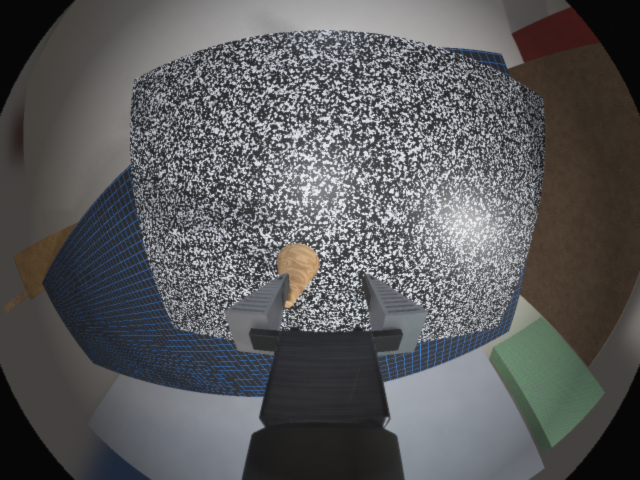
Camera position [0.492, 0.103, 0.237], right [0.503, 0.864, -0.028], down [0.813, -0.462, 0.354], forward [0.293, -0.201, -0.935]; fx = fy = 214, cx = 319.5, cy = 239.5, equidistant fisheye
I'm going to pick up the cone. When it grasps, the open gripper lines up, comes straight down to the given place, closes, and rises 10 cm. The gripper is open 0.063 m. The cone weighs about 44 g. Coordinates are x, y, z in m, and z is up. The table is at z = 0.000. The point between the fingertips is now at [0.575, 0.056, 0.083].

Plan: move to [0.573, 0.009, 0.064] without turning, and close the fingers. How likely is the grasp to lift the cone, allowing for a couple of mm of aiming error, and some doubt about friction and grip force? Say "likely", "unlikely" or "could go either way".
likely

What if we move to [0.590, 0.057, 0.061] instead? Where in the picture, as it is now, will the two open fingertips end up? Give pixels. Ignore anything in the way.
[302, 279] and [367, 279]

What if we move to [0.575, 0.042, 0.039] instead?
[285, 263] and [344, 264]

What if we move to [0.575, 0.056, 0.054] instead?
[293, 264] and [358, 264]

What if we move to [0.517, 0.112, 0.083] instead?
[310, 185] and [395, 187]

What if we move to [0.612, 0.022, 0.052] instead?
[287, 302] and [345, 303]

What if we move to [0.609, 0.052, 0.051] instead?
[308, 289] and [368, 289]

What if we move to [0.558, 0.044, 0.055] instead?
[273, 257] and [339, 257]
